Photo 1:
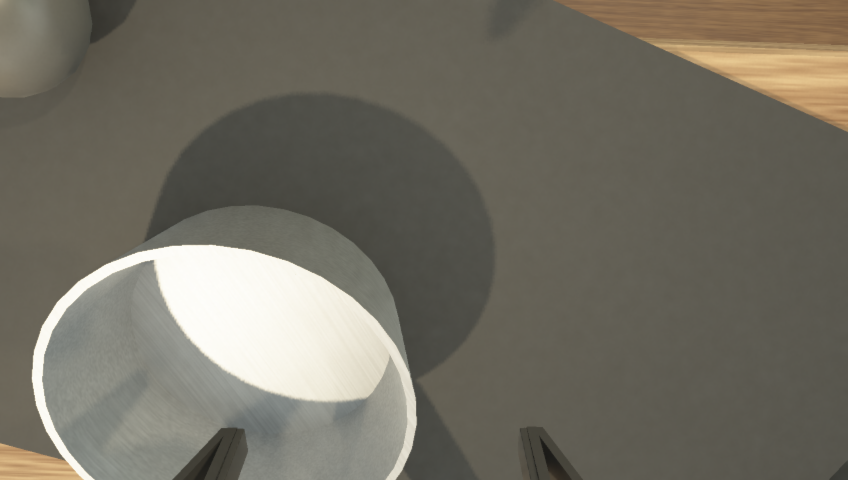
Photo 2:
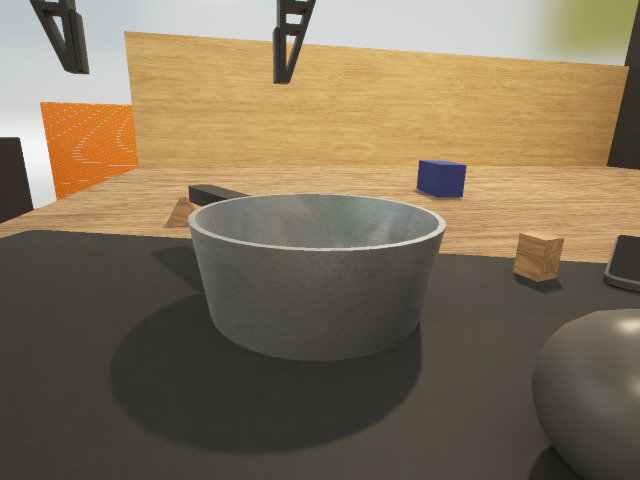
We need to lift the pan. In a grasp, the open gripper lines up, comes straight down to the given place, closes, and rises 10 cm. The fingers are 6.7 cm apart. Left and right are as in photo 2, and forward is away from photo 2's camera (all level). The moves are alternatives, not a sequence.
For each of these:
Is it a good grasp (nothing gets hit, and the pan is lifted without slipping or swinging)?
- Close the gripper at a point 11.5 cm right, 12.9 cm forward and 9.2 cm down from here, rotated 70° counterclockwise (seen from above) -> No
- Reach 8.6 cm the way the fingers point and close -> No
